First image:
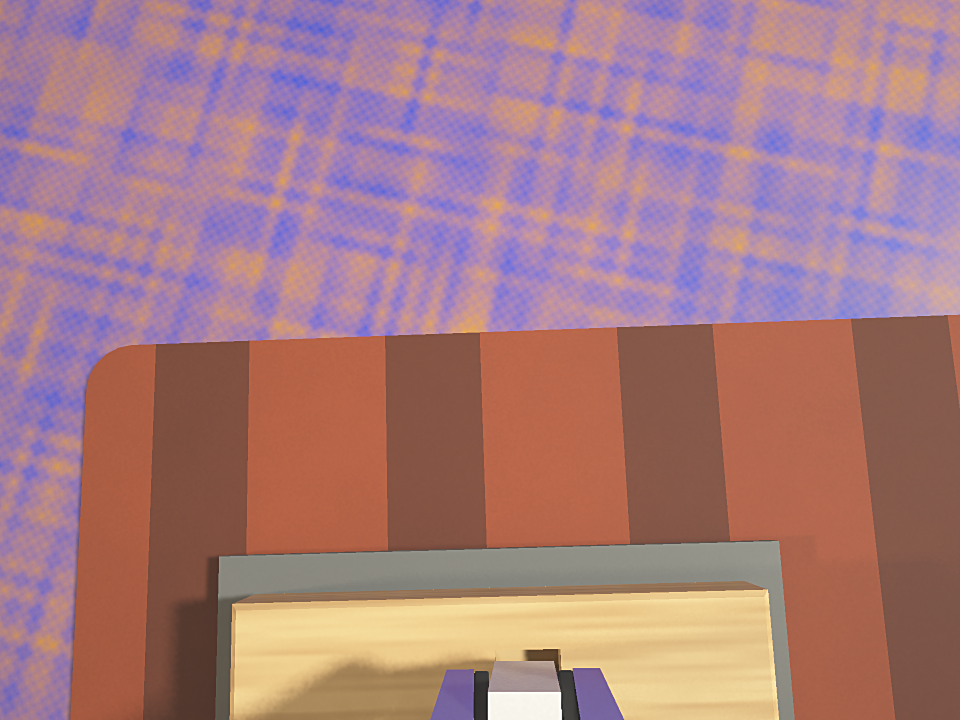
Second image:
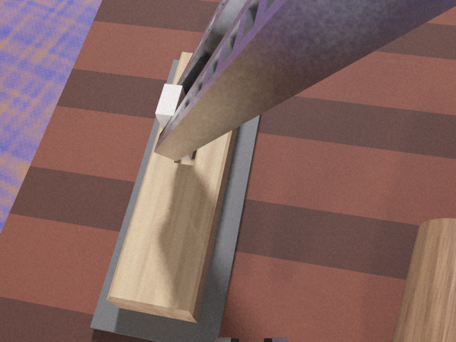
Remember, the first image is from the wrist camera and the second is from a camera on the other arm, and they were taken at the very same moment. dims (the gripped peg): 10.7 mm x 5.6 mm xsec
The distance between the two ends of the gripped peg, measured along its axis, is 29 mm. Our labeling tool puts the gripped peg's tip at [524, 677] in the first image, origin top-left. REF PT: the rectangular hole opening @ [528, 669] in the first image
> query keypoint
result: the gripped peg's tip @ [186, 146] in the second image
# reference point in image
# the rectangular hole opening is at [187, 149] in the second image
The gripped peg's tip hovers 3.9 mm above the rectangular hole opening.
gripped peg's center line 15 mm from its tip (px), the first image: [524, 693]
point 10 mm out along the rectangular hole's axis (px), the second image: [183, 134]
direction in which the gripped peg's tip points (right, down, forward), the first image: [0.05, 0.21, 0.98]
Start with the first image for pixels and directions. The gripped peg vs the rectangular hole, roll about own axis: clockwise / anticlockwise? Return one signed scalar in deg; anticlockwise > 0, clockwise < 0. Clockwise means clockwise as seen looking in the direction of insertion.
-1
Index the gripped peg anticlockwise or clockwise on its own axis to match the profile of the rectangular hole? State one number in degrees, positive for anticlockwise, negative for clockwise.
1
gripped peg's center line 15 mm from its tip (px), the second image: [178, 123]
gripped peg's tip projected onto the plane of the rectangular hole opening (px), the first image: [523, 672]
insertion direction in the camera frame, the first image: [0.02, 0.16, 0.99]
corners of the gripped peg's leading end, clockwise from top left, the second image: [182, 132], [197, 134], [190, 160], [175, 158]
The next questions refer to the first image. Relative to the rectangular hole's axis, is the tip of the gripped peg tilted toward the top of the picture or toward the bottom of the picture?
down
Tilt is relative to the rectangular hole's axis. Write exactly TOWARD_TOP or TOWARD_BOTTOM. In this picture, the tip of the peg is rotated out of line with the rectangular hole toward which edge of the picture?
TOWARD_BOTTOM
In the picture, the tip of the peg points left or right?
right
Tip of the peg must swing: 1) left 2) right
1
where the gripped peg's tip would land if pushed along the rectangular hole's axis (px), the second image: [188, 151]
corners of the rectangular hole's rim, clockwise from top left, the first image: [495, 650], [560, 648], [562, 688], [496, 690]
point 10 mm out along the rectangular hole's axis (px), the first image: [530, 682]
